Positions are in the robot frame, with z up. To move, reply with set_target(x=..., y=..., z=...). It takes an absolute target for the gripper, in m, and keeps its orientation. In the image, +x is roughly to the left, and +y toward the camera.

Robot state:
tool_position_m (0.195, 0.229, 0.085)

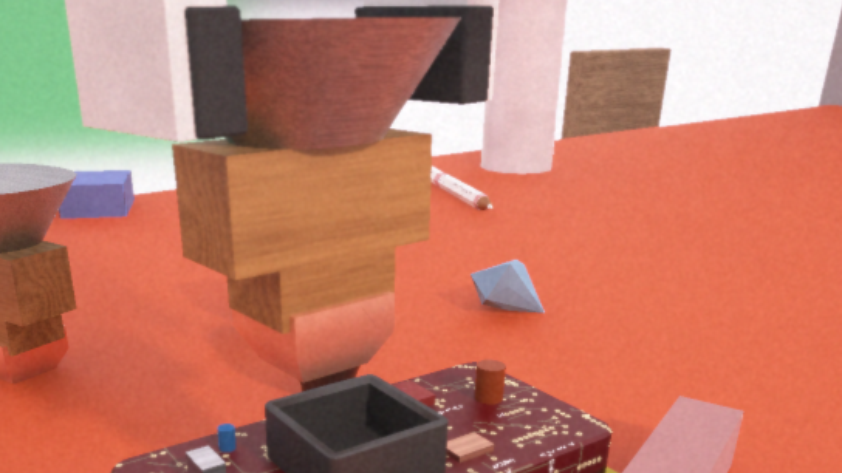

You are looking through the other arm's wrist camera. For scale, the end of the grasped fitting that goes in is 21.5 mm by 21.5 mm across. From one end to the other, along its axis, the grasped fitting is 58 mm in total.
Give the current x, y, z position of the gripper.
(0.195, 0.229, 0.085)
